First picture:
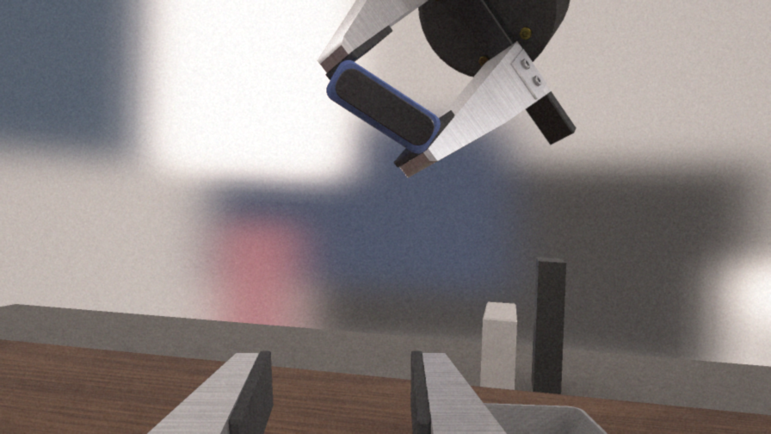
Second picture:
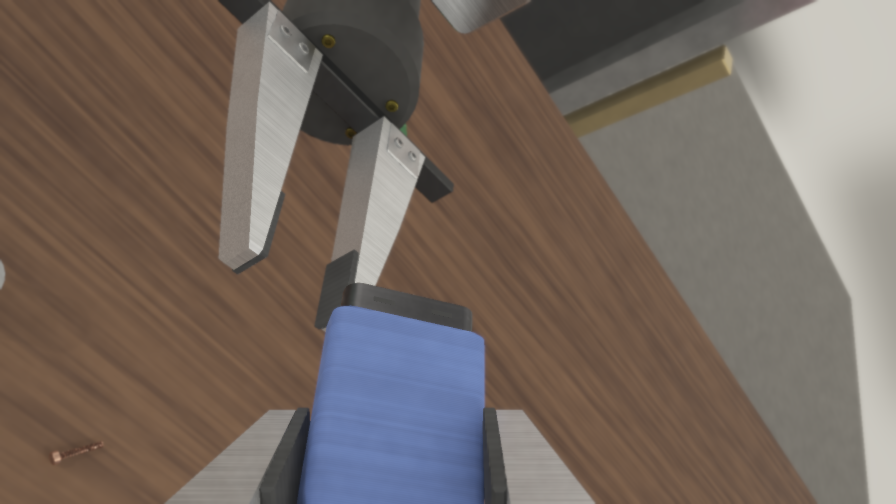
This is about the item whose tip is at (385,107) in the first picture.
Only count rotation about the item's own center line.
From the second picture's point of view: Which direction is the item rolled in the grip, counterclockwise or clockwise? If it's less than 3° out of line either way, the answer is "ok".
Clockwise

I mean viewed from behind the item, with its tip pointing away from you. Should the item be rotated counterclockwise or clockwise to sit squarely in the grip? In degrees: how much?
Counterclockwise, 20°

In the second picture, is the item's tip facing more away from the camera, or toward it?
Away
